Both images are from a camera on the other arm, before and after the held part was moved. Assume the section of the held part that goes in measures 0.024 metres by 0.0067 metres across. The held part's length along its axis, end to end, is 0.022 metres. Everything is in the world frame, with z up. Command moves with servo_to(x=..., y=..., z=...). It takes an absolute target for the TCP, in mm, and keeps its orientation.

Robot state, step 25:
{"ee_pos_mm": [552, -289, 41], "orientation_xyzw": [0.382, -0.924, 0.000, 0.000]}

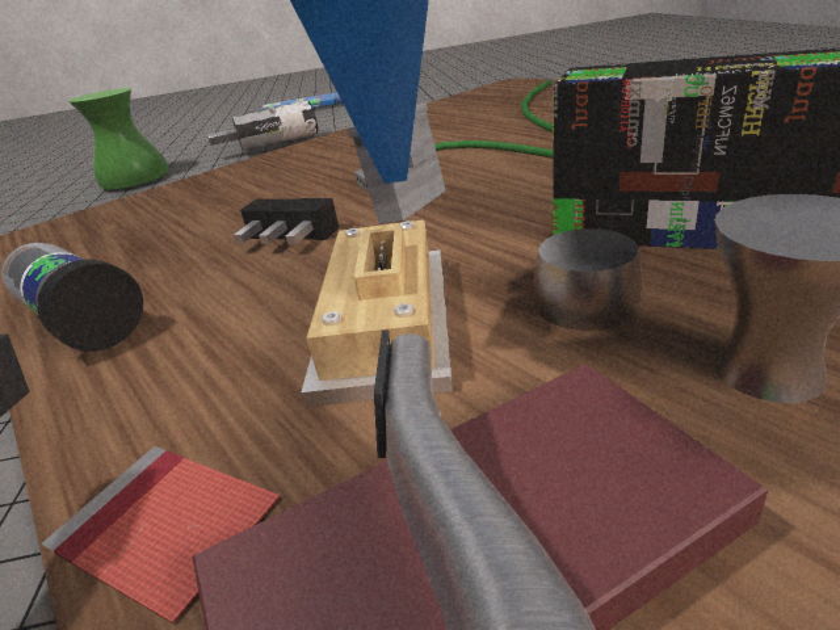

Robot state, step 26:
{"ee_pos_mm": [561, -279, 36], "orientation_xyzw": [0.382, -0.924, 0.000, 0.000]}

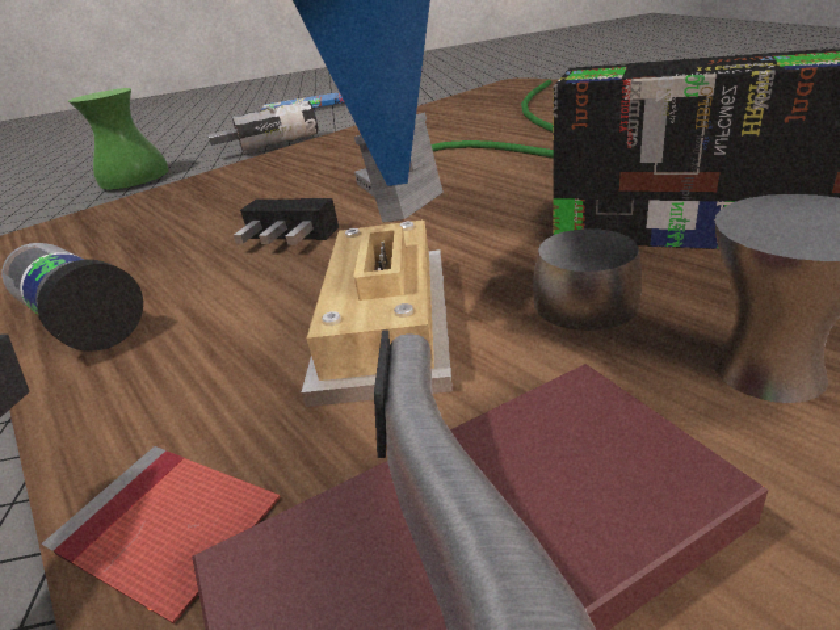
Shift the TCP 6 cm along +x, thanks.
servo_to(x=621, y=-279, z=36)

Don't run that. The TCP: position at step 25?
[552, -289, 41]

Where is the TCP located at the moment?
[561, -279, 36]
